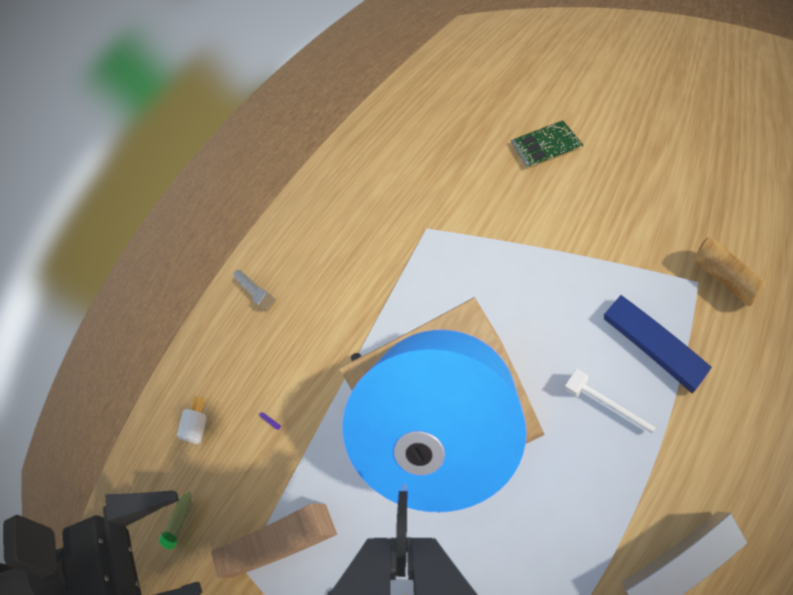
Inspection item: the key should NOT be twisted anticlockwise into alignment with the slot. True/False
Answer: False
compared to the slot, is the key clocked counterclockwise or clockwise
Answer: clockwise
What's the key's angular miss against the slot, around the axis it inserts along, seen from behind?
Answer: 29.1 degrees clockwise
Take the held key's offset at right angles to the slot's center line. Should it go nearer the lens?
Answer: No
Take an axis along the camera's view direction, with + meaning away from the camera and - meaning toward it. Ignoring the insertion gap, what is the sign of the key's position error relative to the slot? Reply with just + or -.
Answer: -
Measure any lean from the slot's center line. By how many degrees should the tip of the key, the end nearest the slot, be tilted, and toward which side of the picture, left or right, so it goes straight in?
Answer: 7.7° to the right
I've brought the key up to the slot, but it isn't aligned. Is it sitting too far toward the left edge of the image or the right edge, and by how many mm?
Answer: The left edge, 1.5 mm
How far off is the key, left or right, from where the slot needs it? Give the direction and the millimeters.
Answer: 1.5 mm left
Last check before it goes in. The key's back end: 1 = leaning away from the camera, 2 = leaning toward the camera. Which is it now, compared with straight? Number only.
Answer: 2
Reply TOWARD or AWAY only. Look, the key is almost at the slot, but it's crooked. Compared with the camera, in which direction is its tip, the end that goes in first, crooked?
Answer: AWAY
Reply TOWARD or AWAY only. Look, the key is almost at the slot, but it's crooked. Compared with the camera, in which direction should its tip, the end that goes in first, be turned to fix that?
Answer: TOWARD
